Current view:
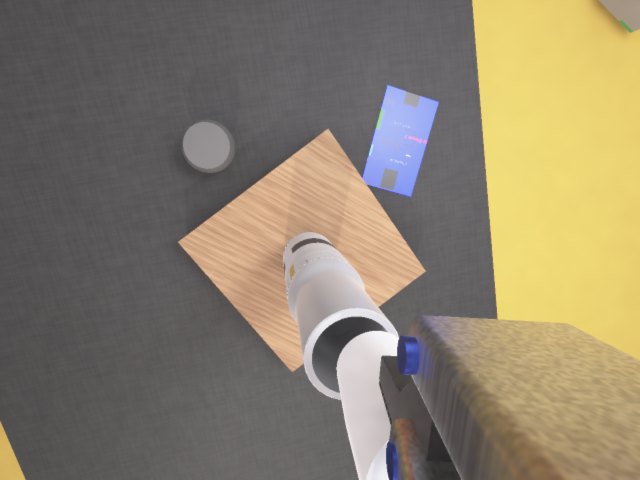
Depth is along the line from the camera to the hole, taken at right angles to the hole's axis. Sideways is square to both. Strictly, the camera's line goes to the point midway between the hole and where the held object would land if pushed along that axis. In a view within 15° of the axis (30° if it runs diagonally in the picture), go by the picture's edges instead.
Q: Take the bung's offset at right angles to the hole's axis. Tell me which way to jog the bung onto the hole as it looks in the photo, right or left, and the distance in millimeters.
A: Left, 4.3 millimeters

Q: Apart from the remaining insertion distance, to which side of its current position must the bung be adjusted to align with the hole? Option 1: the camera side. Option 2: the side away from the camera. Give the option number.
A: 1

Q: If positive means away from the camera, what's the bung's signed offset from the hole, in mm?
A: +2.6 mm
